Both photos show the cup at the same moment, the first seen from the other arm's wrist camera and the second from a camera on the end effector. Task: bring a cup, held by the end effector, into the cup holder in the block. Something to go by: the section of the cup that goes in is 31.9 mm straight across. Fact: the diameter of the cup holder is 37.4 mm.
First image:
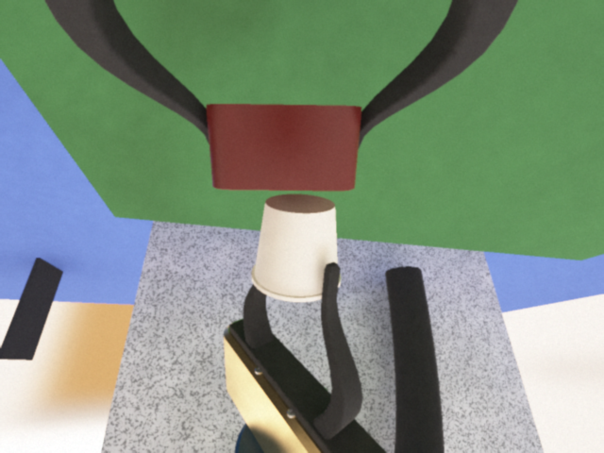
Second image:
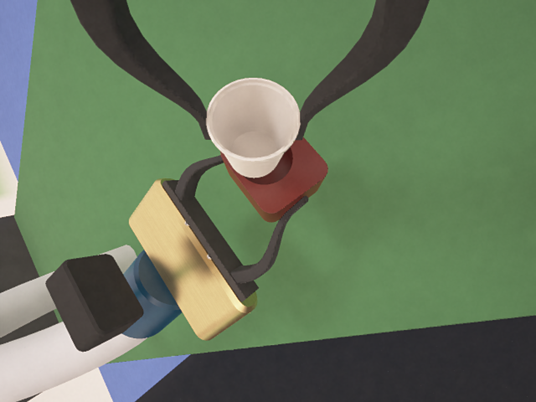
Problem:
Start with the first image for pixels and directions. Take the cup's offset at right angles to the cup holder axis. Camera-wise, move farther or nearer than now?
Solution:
Farther
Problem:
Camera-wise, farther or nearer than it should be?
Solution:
Nearer
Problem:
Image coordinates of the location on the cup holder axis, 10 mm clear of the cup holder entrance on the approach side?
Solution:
(293, 202)
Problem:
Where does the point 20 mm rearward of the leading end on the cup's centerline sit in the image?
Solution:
(297, 242)
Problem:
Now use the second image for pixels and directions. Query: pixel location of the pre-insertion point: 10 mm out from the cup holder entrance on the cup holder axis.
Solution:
(264, 150)
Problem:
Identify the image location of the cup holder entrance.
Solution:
(264, 157)
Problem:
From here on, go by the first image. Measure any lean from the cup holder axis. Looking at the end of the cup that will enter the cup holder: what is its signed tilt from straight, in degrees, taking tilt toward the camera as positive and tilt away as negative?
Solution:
2°
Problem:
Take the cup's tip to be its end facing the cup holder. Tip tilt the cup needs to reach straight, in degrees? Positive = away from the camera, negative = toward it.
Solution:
+2°
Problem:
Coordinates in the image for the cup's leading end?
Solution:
(300, 202)
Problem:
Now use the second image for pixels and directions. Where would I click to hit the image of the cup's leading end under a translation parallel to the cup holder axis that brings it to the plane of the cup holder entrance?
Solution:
(254, 159)
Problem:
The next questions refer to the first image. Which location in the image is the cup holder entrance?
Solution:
(294, 181)
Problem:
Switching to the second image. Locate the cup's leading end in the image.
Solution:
(254, 153)
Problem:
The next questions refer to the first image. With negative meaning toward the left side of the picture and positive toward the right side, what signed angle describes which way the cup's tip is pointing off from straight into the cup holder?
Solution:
+2°
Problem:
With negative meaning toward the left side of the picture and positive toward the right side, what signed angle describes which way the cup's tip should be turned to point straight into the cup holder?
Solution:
-2°
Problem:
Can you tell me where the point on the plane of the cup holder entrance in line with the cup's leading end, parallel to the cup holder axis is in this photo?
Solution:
(300, 183)
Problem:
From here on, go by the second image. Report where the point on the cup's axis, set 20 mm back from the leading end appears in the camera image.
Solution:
(253, 137)
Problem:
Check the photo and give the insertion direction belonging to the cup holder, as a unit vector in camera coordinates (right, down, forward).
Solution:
[0.04, 0.25, 0.97]
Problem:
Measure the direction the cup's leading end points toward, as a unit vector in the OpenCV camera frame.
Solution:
[-0.01, 0.25, 0.97]
